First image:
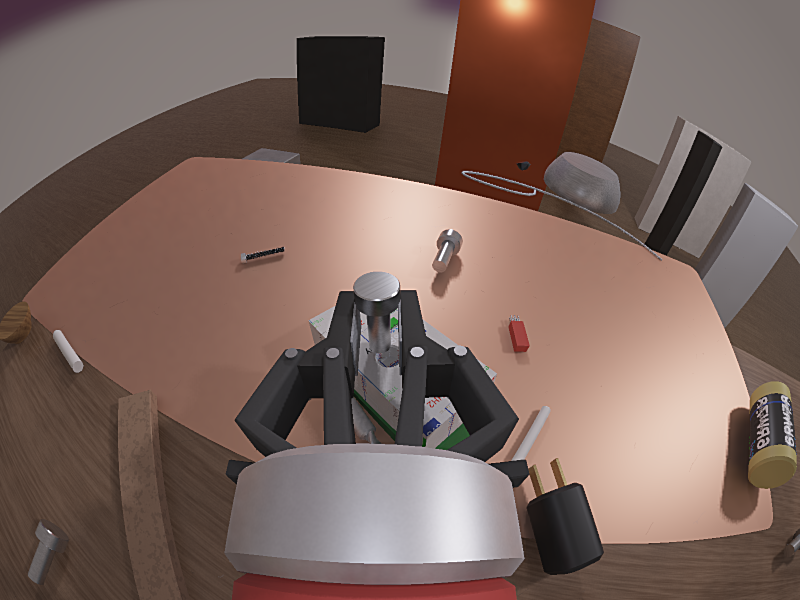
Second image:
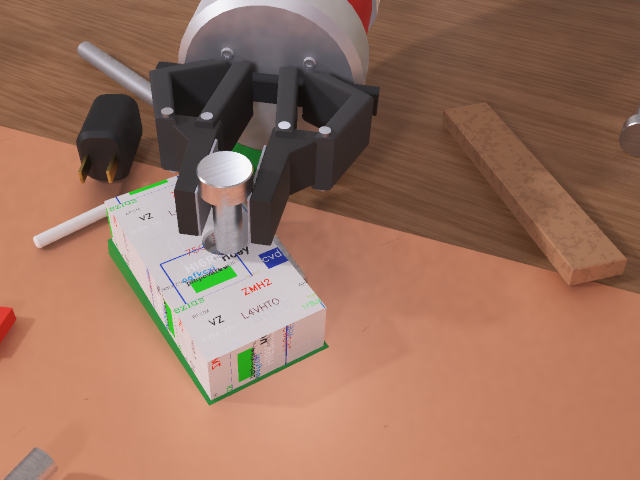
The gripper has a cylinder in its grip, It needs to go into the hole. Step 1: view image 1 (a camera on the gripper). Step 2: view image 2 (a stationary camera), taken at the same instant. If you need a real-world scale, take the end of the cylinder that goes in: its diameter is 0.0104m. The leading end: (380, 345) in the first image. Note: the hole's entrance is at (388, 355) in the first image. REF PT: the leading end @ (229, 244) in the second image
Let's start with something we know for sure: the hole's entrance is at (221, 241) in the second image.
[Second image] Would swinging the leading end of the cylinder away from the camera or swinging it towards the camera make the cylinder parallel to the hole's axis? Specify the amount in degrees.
0.0 deg

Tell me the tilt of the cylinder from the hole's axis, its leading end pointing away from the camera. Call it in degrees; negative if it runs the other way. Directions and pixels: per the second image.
0.0

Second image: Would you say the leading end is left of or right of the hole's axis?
right

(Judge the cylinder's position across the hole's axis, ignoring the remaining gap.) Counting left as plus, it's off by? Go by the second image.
-2.8 mm

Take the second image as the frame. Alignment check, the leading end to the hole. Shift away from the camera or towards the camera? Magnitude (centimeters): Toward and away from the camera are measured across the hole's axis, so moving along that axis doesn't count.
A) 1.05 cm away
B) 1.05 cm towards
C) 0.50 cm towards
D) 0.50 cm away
D

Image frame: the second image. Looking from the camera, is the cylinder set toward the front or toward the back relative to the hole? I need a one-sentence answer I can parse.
It is set toward the front.

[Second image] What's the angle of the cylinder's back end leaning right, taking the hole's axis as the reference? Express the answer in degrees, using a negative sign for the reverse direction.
-0.1

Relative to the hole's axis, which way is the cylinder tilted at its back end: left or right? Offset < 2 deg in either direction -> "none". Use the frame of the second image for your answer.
none
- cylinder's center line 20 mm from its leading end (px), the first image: (378, 314)
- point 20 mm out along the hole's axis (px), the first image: (387, 326)
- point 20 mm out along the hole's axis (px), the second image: (218, 201)
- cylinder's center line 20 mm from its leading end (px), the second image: (226, 204)
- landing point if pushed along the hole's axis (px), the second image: (229, 250)
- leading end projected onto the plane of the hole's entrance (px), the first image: (380, 349)
